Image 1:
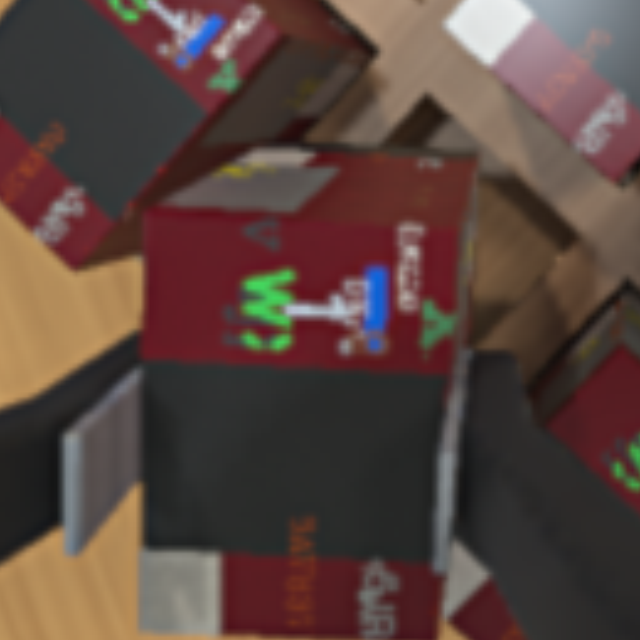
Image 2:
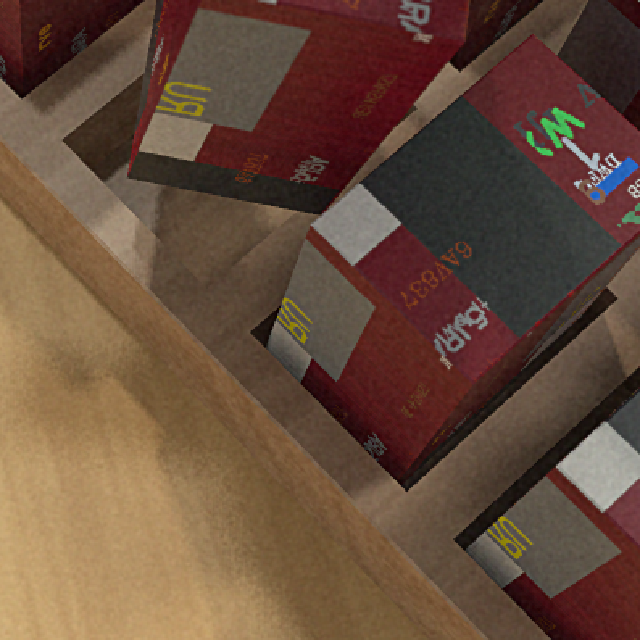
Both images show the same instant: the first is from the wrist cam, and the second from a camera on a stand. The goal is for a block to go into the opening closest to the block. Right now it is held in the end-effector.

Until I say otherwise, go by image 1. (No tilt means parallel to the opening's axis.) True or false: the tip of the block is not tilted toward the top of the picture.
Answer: False
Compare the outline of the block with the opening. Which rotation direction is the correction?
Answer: Clockwise
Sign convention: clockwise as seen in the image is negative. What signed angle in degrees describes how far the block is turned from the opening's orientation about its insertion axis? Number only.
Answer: 39
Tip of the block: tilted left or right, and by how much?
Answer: Left by 6°
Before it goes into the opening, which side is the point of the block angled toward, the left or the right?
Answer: It's angled toward the left.
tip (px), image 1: (373, 287)
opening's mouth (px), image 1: (408, 268)
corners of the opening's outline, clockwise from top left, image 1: (426, 91), (582, 235), (390, 441), (239, 300)
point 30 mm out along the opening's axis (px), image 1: (362, 296)
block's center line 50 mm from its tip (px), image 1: (313, 400)
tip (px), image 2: (244, 66)
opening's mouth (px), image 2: (239, 124)
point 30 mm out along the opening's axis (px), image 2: (262, 24)
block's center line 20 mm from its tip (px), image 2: (276, 6)
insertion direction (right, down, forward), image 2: [0.01, 0.30, 0.95]
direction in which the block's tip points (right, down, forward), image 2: [-0.09, 0.20, 0.97]
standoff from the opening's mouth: 18.6 mm
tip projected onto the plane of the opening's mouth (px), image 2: (231, 125)
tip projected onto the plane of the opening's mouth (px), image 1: (400, 270)
